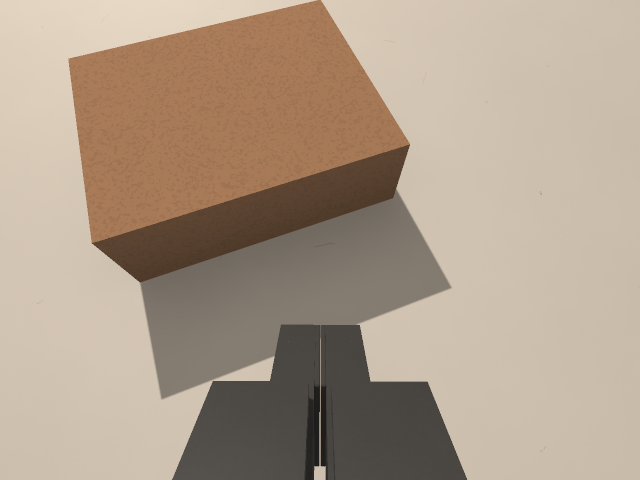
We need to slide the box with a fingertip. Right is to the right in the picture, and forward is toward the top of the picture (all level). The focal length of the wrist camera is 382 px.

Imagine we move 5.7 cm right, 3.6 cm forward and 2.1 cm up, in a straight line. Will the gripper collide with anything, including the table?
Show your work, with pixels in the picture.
Path of the gripper's tip: [320, 359] to [512, 219]
Height above the table: 3.3 cm to 5.4 cm
Nothing is in the way.
Answer: No.

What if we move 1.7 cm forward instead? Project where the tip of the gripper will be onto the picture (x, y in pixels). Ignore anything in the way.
[320, 303]

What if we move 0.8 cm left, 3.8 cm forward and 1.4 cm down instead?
[299, 262]

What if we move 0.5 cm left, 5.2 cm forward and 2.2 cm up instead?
[305, 174]

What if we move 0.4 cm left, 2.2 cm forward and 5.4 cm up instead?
[298, 200]

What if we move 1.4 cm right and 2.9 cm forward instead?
[363, 270]
